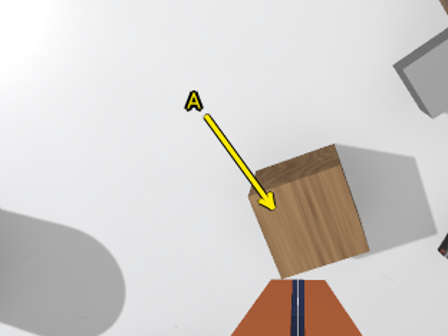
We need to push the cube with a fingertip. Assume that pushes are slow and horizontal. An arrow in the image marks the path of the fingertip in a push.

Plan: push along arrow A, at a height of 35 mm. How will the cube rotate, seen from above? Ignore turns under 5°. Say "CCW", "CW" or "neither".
CCW
